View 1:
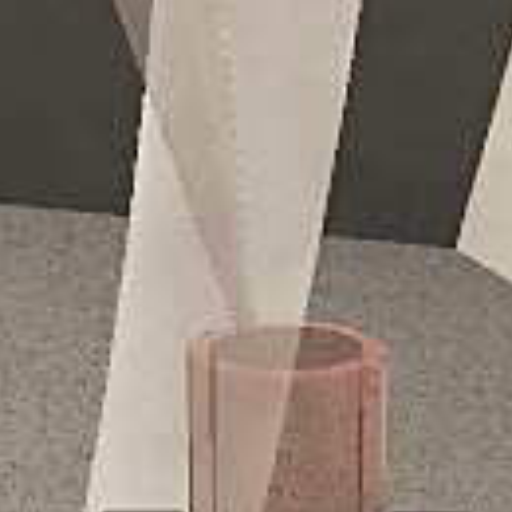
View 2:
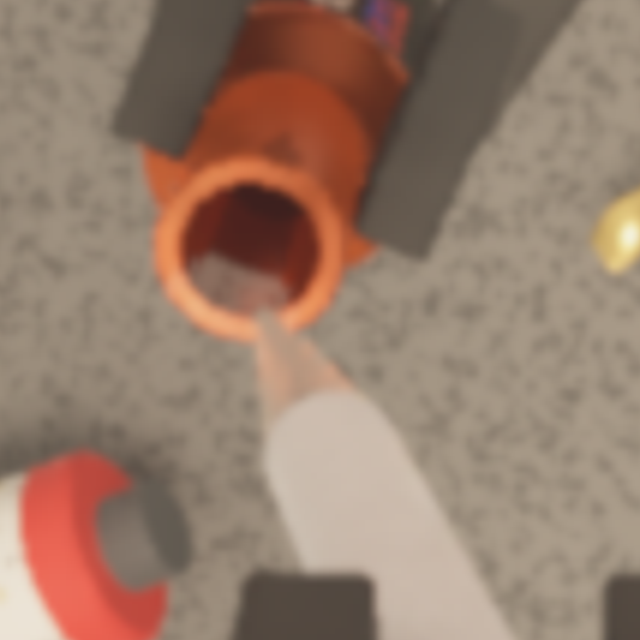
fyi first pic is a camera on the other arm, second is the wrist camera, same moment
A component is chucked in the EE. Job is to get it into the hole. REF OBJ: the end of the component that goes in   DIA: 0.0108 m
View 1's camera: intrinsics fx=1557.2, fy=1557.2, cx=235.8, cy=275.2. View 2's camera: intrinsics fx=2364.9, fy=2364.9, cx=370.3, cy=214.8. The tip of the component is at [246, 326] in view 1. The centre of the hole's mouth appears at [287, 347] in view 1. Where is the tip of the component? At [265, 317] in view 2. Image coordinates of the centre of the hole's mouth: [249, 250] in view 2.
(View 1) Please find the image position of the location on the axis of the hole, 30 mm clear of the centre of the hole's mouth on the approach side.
[288, 33]
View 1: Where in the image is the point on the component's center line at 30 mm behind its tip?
[178, 35]
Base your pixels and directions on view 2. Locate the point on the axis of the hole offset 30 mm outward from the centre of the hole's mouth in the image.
[218, 347]
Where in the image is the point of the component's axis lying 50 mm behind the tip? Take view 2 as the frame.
[354, 503]
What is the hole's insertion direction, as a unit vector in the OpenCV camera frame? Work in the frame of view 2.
[0.04, -0.27, 0.96]
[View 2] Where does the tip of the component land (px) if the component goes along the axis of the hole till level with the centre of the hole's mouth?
[265, 316]
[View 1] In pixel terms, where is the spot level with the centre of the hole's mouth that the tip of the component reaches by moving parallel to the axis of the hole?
[246, 330]
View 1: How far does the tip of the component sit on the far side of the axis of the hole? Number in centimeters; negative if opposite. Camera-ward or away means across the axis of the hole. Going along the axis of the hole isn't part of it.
0.6
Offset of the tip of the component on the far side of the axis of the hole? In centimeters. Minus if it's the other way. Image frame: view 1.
0.6
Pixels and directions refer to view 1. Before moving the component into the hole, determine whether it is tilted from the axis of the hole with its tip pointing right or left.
right
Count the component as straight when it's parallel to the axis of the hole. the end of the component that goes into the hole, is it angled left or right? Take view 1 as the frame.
right
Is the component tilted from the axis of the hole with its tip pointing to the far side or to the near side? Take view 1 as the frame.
far side
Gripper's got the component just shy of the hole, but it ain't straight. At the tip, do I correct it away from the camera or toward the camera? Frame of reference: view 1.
Toward
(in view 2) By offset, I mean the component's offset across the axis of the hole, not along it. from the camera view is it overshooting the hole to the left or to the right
to the right
